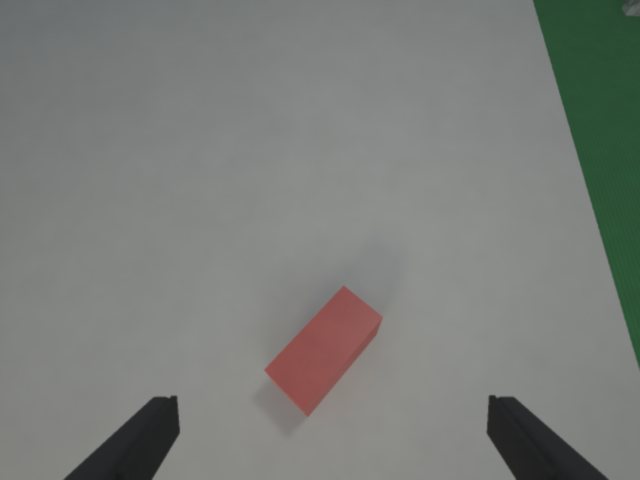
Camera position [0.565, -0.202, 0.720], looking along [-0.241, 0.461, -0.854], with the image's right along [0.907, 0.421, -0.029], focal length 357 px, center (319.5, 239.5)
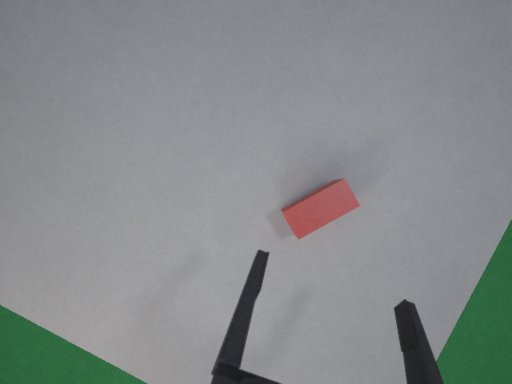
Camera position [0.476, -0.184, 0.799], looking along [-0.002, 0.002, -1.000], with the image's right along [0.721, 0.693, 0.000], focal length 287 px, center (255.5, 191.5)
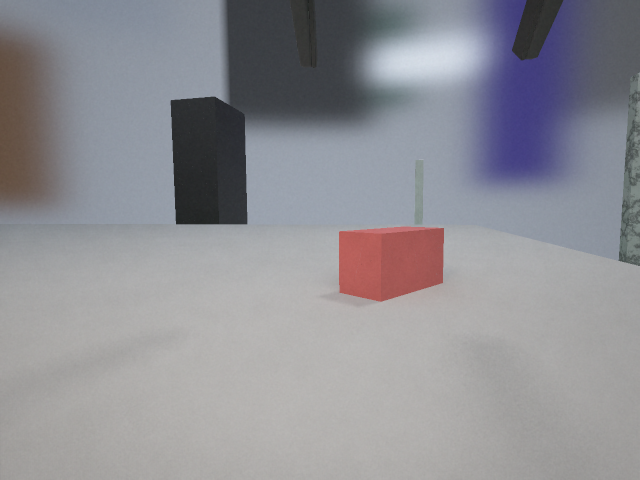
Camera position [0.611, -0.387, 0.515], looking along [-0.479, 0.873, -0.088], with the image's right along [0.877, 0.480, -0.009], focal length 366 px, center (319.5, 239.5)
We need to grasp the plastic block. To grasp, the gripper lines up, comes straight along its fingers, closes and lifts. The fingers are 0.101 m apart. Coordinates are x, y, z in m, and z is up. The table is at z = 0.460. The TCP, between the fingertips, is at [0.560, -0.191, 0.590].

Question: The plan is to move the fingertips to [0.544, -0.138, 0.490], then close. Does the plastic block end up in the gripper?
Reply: Yes.

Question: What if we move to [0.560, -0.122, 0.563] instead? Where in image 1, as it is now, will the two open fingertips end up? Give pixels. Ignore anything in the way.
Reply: [285, 276] and [495, 274]

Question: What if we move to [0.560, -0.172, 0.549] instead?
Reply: [237, 380] and [461, 380]

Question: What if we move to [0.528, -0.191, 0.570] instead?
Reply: [134, 382] and [386, 382]

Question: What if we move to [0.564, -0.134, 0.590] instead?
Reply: [272, 276] and [526, 273]

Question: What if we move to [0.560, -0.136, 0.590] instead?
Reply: [261, 276] and [515, 273]

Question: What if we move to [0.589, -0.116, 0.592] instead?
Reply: [346, 259] and [600, 256]

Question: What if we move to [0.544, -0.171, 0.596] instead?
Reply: [172, 333] and [459, 331]
